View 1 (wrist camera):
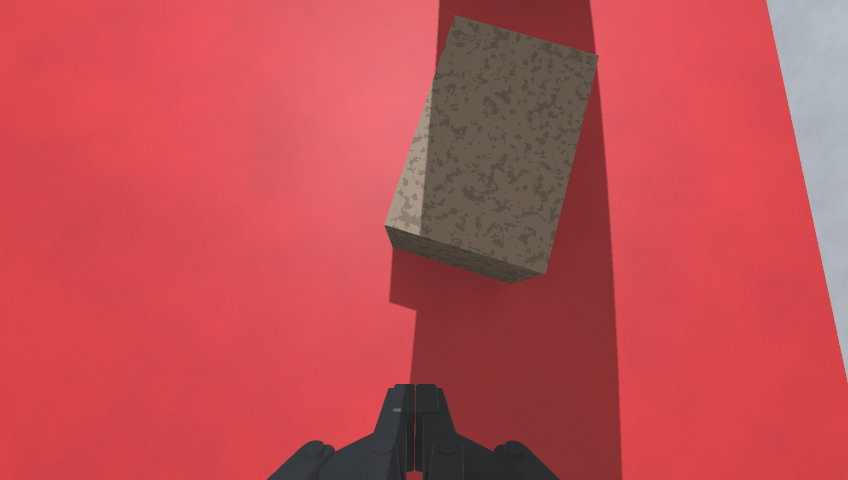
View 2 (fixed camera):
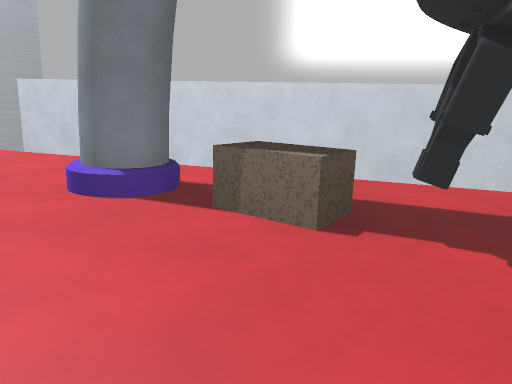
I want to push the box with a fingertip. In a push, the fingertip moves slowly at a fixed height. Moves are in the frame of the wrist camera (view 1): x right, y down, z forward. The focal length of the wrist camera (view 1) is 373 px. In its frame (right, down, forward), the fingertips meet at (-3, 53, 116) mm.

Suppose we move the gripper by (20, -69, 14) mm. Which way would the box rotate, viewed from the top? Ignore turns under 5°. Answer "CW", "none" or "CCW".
none

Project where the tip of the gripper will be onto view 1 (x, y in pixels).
(473, 194)

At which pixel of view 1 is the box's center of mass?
(485, 161)

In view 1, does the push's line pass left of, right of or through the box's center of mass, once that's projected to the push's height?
Through it

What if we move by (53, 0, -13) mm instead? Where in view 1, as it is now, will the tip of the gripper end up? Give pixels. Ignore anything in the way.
(607, 433)

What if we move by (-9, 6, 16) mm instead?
(391, 409)

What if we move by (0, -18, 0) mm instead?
(415, 354)

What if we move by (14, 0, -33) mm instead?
(474, 477)
